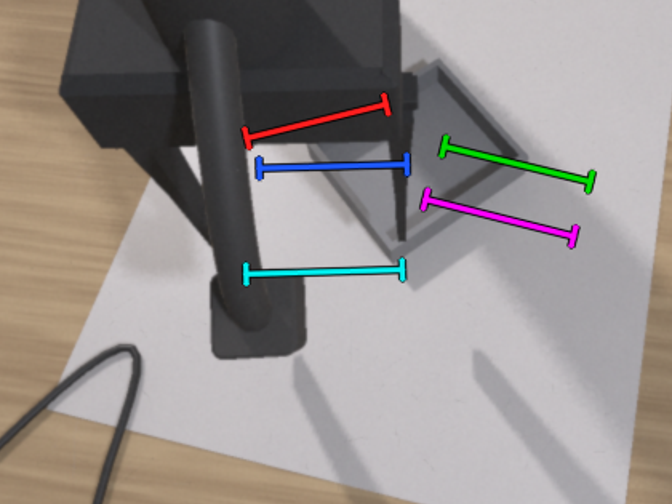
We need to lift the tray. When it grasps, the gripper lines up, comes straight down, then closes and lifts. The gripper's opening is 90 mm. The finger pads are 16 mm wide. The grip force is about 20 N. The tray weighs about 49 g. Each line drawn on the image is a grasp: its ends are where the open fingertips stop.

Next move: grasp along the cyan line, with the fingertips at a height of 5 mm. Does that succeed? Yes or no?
No
